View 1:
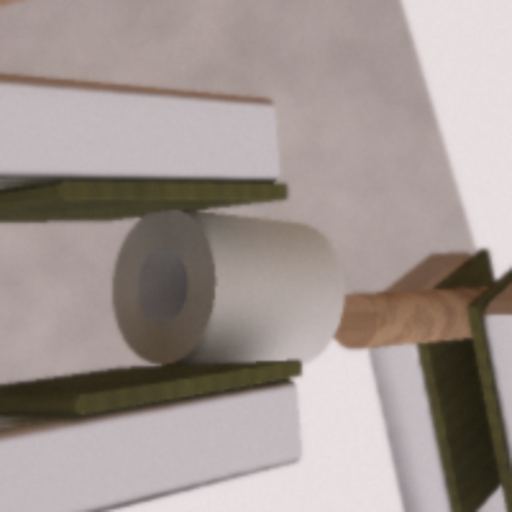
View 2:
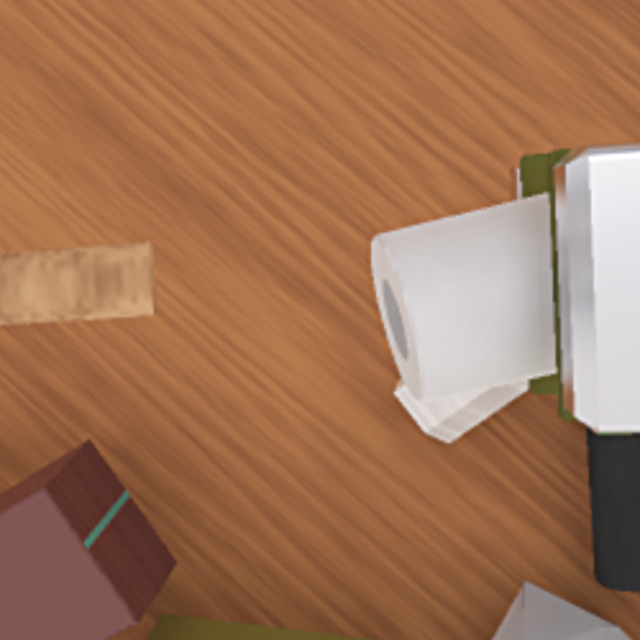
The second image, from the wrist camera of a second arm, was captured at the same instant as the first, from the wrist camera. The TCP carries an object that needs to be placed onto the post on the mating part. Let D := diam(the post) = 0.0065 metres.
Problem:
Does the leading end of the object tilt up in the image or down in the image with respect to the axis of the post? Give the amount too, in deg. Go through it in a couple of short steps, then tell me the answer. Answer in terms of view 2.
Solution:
Leading end at [395, 319]
10 mm back along its center line: [516, 291]
If it were straight, that would be at [521, 312]
The difference has a component of 21.2 px up in the image
At about 11.73 px/mm, that's 21.2 / 11.73 = 1.8 mm
Its back end leans asin(1.8 / 10) = 10° that way, so its leading end points down in the image
=> down, 10°
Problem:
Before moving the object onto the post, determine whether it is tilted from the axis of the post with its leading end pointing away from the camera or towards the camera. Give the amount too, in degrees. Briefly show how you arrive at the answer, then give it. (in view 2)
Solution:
If it were straight, the object would be seen about 94° from end-on
It's seen about 98° from end-on
Its back end leans 98 - 94 = 4° away from the camera, so its leading end points towards the camera
=> towards, 4°
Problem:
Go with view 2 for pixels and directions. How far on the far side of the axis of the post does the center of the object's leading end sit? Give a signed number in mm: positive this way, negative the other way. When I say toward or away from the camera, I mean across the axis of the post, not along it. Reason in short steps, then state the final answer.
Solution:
View 2: leading end at [395, 319], post at [152, 278]
View 1: leading end at [292, 295], post at [353, 321]
Let g be the gap along the axis, d the offset away from view 2's camera, and s the offset downward in view 2
s ≈ 4.9 mm
In view 2 it looks 20.2 mm out along the axis: 1.0 g + 0.07 d = 20.2
In view 1 it looks -3.2 mm across the axis (down is positive): -1.0 d + 0.08 s = -3.2
Solving: g = 19.9 mm, d = 3.6 mm
=> 3.6
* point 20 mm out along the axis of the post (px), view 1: [253, 329]
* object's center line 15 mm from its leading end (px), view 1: [184, 287]
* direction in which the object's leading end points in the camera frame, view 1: [0.76, 0.05, 0.65]
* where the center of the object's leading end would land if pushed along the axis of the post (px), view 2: [159, 332]
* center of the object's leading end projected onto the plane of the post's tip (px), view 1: [389, 290]
